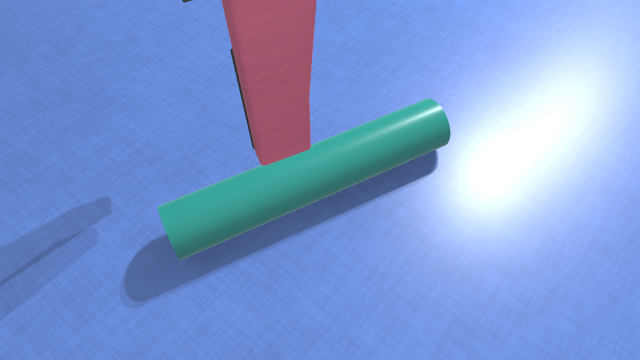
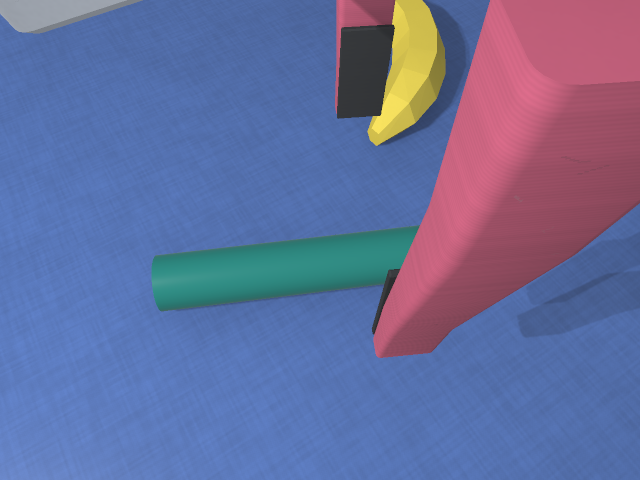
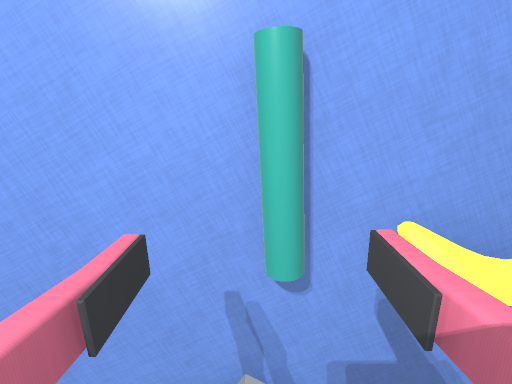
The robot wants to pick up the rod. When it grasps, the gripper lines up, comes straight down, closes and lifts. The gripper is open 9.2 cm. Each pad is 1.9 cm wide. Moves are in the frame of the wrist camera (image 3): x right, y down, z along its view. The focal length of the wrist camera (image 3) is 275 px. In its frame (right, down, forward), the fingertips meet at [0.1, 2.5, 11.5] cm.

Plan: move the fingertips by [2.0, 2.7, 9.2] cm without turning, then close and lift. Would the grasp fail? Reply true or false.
false
